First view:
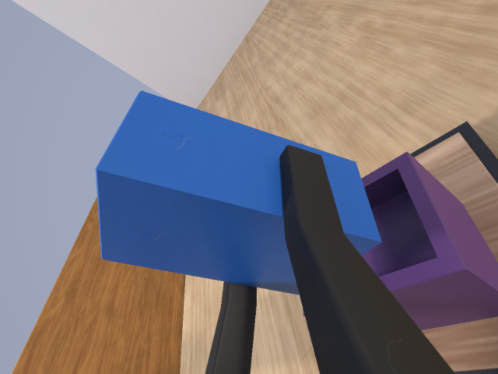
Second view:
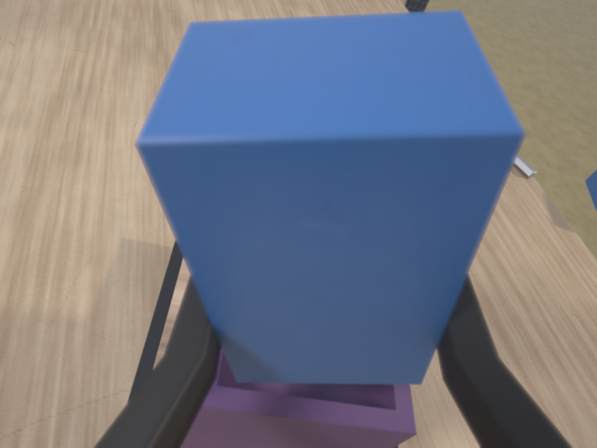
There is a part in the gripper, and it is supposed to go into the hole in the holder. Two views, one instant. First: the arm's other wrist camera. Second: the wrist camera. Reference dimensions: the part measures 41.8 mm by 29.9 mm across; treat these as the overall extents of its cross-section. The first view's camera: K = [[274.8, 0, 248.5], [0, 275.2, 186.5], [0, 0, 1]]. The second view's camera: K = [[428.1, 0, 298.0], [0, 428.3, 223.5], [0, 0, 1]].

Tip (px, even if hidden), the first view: [328, 232]
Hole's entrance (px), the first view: [353, 235]
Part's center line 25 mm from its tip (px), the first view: [262, 215]
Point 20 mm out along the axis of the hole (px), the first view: [318, 215]
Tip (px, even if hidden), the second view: [327, 324]
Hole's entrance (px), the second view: [311, 333]
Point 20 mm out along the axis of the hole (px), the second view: [333, 298]
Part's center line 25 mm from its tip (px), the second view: [326, 266]
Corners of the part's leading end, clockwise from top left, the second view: [252, 277], [402, 276], [418, 383], [239, 381]
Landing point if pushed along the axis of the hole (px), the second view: [310, 350]
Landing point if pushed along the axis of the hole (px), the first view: [355, 247]
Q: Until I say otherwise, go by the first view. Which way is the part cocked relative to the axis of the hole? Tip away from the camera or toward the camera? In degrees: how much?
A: 12 deg toward
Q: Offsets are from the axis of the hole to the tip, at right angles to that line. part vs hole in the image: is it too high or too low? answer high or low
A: low
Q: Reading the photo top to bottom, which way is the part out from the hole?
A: Toward the bottom
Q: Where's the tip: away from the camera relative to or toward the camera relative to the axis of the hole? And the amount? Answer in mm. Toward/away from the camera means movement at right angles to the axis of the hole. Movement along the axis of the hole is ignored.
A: 4 mm toward
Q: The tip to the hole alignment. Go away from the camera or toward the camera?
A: Away
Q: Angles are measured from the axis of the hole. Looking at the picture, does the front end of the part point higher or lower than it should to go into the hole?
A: higher
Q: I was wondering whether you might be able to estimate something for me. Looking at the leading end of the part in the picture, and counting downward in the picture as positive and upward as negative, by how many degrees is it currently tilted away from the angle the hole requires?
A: -13°
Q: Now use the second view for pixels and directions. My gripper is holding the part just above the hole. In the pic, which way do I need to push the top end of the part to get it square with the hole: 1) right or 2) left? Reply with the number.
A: 1
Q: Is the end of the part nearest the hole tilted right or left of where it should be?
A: right
